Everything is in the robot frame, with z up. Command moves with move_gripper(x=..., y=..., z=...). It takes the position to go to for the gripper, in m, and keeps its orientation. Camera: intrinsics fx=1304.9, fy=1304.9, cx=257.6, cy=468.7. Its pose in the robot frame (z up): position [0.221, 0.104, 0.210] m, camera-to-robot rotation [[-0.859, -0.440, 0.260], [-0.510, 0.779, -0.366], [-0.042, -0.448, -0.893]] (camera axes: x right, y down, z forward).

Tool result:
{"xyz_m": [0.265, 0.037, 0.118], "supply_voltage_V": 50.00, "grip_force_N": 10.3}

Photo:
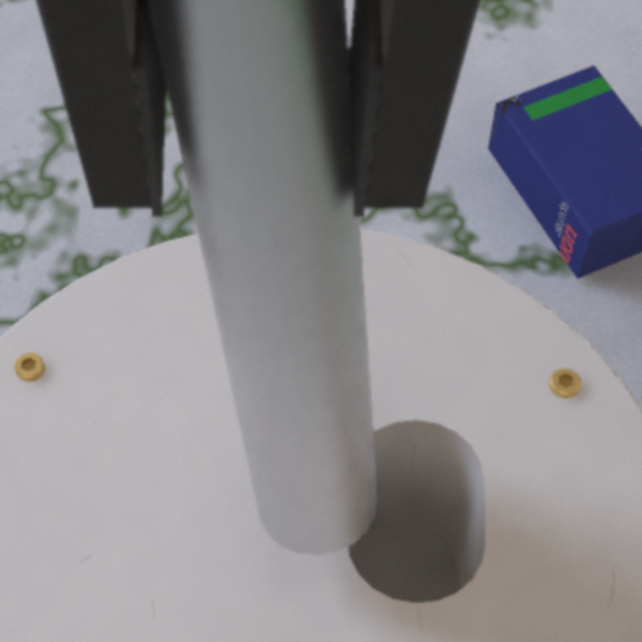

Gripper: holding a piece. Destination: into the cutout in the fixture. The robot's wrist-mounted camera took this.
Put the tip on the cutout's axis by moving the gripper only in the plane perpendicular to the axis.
move_gripper(x=0.253, y=0.031, z=0.118)

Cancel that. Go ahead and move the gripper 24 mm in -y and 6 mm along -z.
move_gripper(x=0.265, y=0.013, z=0.112)
